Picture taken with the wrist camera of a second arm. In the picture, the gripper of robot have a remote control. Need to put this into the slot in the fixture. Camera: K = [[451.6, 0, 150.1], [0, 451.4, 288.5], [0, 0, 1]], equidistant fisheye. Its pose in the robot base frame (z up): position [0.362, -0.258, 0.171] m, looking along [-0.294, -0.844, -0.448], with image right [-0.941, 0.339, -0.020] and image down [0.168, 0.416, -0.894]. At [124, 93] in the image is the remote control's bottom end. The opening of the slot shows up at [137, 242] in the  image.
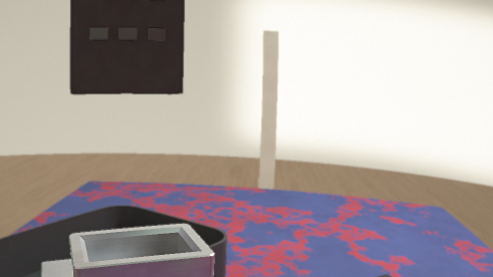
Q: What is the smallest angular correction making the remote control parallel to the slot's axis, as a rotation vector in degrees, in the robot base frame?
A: [-2, 3, 0]
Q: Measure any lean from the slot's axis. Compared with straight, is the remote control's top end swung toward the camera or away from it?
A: The top end is swung away from the camera.
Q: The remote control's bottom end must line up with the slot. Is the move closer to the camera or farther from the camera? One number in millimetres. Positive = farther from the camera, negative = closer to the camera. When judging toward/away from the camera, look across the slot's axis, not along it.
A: 0.6
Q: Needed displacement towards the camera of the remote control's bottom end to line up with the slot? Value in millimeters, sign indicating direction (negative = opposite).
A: -0.6
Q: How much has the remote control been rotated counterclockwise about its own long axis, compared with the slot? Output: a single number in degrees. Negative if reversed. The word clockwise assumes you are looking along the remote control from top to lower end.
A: -4
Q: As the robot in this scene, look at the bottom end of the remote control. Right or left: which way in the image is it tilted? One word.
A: left
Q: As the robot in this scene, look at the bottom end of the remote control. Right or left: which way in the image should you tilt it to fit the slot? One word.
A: right
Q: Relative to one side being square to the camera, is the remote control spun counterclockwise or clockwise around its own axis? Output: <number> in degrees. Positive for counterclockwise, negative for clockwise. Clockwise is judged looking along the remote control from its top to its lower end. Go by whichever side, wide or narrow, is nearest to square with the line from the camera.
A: 4
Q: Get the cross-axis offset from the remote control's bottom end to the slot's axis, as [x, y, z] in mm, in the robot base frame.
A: [-2.5, 0.2, 0.0]
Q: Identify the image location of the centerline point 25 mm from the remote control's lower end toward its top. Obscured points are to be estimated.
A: [125, 12]
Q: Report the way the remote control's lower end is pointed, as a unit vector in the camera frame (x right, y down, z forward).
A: [-0.01, 0.92, 0.40]
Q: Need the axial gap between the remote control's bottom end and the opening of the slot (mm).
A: 48.2 mm
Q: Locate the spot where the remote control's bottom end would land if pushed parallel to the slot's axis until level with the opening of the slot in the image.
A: [129, 243]
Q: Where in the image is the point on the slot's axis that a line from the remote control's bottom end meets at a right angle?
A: [132, 93]
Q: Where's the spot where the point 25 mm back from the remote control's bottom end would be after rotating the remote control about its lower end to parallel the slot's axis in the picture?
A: [122, 12]
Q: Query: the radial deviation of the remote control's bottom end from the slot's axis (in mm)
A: 2.5 mm
